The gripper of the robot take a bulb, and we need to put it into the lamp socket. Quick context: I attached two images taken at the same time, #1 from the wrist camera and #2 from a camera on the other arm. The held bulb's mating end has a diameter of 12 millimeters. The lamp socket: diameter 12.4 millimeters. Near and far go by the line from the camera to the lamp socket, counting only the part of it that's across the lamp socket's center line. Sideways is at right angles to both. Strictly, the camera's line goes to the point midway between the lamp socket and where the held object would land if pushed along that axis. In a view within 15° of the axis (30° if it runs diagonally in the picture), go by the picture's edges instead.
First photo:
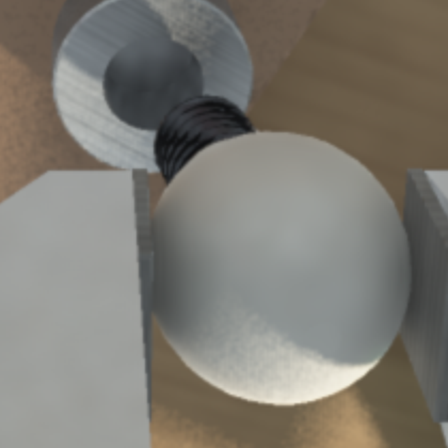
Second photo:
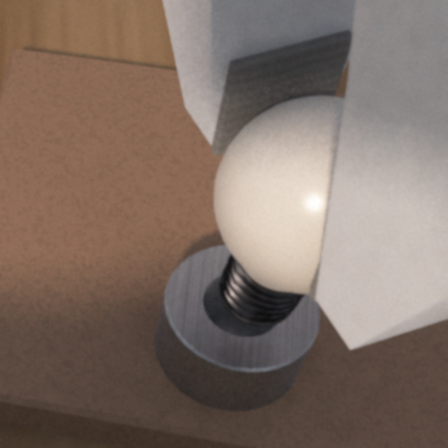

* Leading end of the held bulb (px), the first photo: (202, 141)
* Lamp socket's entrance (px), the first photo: (153, 84)
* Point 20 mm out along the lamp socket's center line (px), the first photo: (168, 159)
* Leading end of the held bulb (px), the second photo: (256, 292)
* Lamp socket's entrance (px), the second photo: (242, 304)
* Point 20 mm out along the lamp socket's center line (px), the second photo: (269, 226)
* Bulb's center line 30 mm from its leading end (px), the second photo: (323, 181)
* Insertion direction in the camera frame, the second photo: [0.02, 0.57, 0.82]
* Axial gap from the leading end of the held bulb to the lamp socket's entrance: 10.9 mm
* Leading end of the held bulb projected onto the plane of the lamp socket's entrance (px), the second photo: (242, 331)
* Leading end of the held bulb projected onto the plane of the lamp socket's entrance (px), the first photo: (191, 101)
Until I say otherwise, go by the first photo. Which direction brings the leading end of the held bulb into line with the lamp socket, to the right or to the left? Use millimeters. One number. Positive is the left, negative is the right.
4.0
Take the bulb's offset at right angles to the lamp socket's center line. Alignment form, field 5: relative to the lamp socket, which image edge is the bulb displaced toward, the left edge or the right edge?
Right edge
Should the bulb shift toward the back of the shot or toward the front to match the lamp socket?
Toward the front
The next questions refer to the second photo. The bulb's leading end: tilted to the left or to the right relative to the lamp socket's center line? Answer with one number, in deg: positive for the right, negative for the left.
-6
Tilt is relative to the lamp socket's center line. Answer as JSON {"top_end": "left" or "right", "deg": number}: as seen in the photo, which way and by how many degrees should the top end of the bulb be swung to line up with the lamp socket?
{"top_end": "left", "deg": 6}
